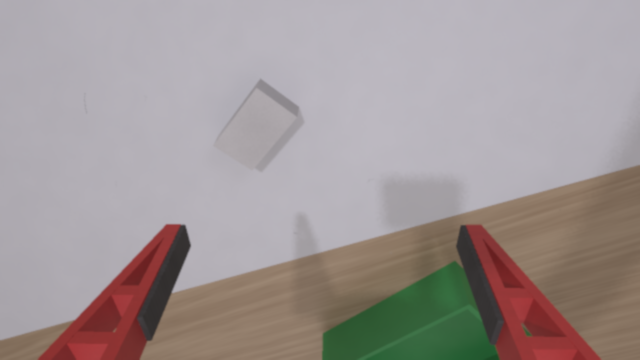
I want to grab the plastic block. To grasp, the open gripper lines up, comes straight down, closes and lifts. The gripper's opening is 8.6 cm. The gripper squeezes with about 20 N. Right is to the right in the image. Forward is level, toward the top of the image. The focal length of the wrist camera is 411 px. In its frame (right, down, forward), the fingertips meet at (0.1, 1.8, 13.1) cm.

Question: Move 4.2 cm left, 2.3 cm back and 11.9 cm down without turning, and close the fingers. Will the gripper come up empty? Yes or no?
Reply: No
